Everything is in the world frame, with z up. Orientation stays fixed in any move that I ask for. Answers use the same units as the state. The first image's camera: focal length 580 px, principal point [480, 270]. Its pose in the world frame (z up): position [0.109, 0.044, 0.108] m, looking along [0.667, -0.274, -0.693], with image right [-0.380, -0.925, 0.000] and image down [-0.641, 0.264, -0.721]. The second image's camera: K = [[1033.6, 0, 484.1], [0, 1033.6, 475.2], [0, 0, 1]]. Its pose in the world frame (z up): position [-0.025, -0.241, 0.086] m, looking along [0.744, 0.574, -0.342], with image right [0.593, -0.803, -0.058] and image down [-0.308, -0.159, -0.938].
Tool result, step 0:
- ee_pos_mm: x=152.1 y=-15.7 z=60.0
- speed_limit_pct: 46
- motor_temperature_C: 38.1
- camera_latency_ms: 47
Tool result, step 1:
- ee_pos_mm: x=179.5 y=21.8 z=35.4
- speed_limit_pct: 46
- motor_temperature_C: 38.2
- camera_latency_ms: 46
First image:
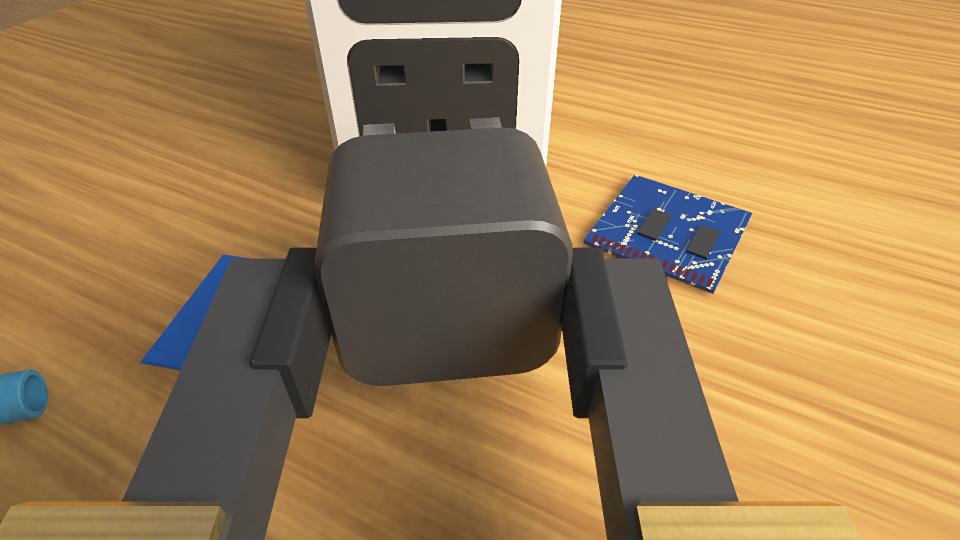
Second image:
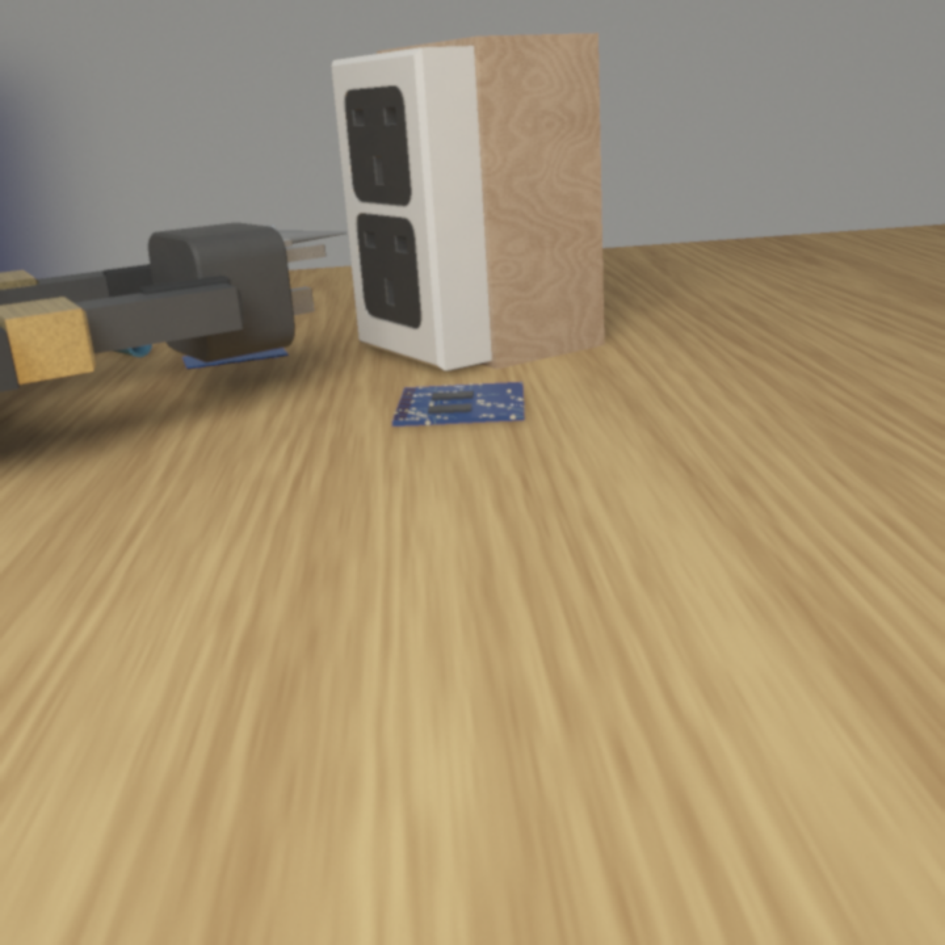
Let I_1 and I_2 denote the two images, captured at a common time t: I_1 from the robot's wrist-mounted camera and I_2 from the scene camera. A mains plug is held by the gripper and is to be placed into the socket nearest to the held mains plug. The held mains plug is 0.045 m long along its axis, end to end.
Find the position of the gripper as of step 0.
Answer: x=152.1 y=-15.7 z=60.0
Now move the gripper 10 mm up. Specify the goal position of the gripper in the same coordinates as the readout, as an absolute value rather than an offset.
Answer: x=179.5 y=21.8 z=45.4
